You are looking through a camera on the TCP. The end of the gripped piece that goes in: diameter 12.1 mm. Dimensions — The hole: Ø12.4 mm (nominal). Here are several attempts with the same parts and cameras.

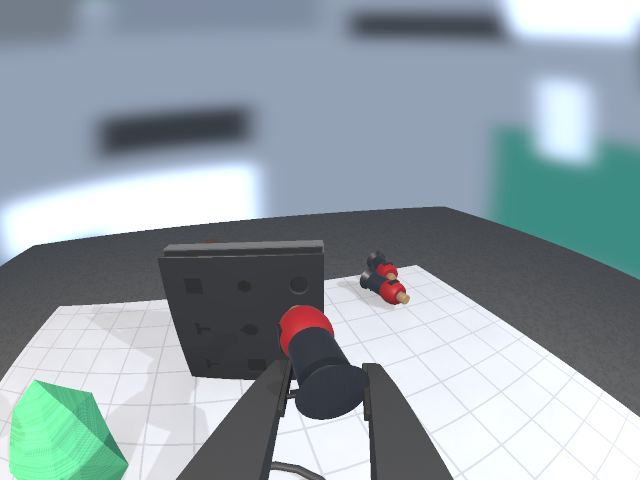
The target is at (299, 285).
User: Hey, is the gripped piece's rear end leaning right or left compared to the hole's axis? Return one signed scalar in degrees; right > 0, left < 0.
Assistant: +11

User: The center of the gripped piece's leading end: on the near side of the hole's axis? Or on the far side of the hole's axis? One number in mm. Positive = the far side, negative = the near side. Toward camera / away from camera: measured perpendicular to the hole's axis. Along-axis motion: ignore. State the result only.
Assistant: +7.5

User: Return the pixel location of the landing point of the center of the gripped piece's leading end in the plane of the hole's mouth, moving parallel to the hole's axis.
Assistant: (296, 295)

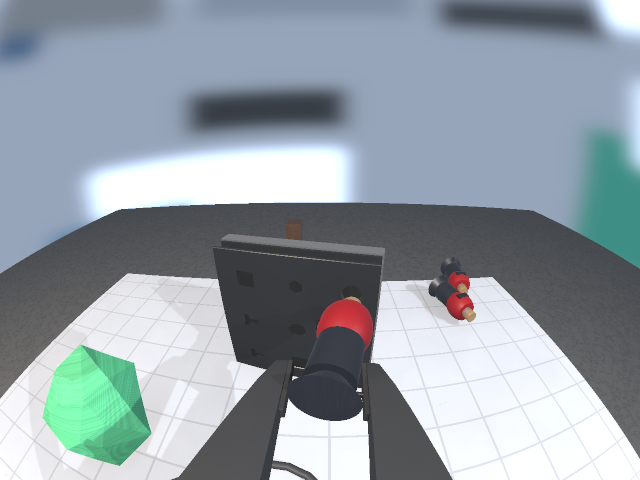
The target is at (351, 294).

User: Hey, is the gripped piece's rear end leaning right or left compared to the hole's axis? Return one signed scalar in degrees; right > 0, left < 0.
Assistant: 0

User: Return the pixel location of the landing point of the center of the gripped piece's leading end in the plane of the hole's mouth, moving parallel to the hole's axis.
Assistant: (354, 295)

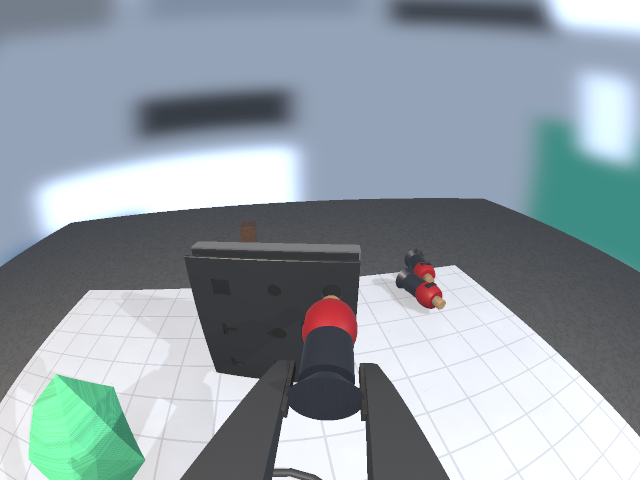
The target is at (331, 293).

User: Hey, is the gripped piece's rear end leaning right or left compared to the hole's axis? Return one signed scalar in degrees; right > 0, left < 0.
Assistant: 0

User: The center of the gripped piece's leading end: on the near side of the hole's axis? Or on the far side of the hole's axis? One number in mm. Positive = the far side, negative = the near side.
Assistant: 0.0

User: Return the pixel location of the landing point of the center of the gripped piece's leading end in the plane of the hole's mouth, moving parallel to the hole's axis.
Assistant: (331, 293)

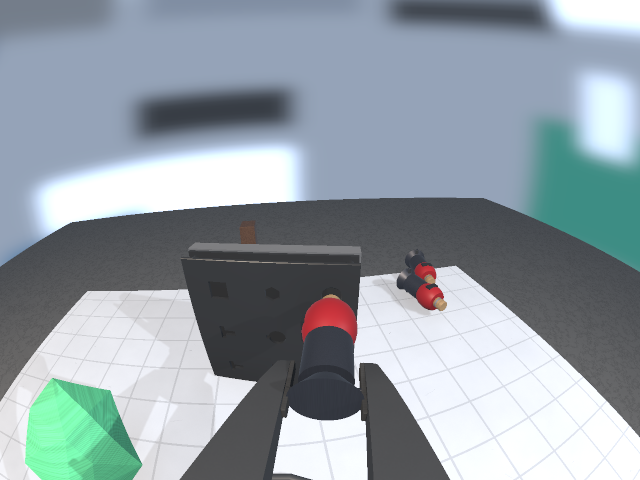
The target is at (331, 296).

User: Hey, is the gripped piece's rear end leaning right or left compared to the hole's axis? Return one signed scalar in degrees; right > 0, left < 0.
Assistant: 0

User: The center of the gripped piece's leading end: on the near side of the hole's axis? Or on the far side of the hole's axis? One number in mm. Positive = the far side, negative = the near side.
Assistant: +0.1

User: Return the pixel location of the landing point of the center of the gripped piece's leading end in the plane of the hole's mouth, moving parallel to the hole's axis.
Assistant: (331, 296)

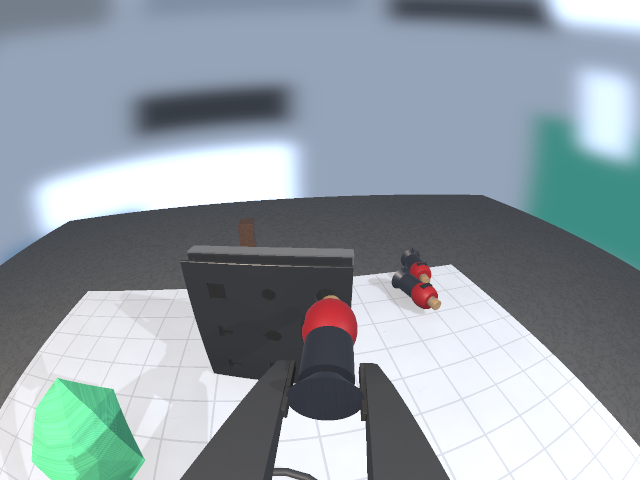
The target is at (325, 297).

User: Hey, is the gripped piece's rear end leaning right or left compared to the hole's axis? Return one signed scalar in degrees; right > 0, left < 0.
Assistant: 0

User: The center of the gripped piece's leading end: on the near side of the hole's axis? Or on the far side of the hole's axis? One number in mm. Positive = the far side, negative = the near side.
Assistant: -3.9

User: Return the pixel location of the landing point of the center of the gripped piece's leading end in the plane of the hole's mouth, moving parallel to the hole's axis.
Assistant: (331, 293)

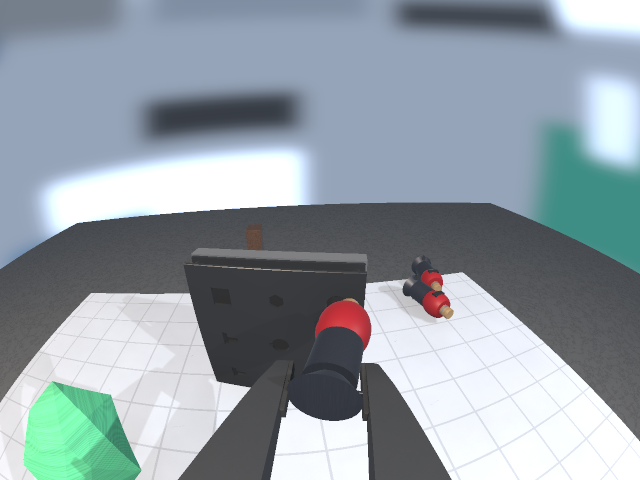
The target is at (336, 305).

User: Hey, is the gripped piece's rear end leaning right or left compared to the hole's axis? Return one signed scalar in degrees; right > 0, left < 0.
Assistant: -8

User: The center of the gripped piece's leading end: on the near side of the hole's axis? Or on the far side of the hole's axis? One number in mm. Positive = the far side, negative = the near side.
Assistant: -0.2

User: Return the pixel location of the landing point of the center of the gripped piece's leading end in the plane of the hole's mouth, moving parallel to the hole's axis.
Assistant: (349, 305)

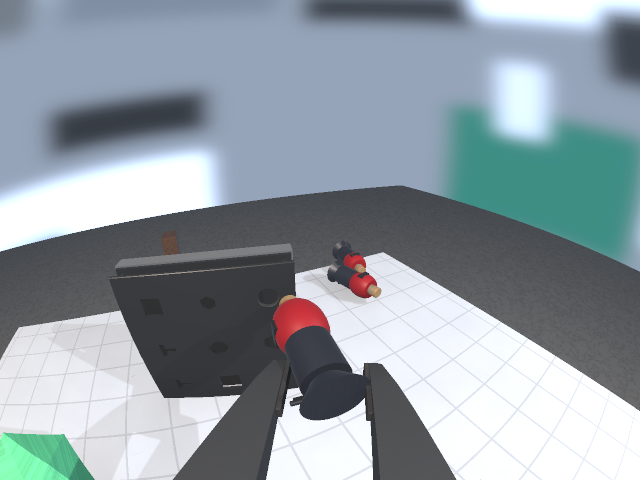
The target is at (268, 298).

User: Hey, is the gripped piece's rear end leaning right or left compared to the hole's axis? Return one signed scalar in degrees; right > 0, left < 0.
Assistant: +6

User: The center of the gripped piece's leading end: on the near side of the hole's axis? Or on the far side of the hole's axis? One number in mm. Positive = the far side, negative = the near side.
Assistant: +2.3

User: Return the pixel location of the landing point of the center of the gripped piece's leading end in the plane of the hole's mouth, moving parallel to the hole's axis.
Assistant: (287, 297)

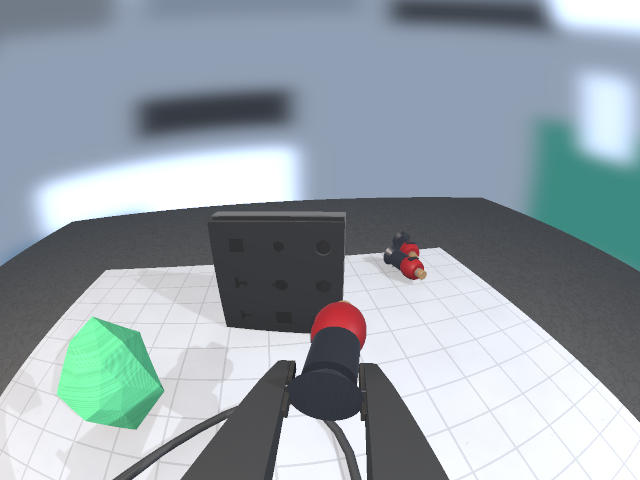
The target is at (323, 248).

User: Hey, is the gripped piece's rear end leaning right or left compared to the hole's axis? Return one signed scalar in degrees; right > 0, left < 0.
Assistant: -7

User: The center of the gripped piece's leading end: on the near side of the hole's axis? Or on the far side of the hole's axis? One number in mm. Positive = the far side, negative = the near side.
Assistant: +10.1

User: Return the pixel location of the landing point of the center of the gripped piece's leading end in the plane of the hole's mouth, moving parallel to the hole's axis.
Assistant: (342, 260)
